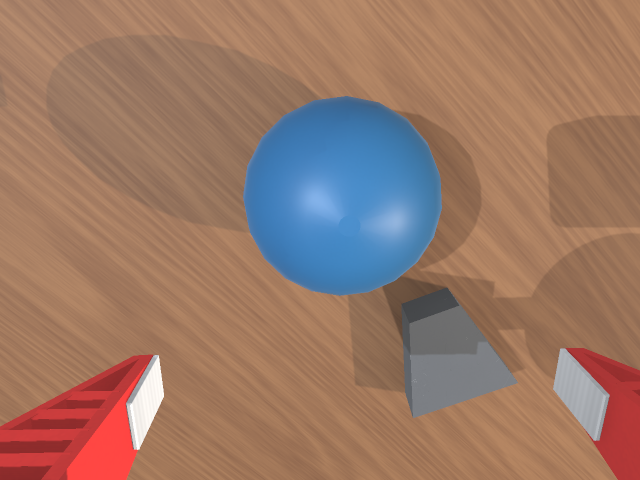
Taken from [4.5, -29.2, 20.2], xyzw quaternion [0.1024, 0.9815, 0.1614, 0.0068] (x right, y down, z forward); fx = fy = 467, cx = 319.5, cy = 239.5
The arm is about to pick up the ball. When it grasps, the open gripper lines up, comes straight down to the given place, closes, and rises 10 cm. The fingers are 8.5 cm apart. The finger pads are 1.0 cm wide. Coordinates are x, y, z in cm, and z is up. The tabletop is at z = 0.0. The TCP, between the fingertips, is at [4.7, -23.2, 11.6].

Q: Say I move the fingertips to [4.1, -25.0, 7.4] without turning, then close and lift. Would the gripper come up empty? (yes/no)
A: yes

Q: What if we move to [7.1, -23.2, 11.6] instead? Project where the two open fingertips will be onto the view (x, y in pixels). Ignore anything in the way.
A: [55, 395] and [447, 388]

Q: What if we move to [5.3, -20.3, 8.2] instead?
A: [207, 391] and [485, 386]

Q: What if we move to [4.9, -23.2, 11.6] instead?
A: [152, 377] and [546, 370]
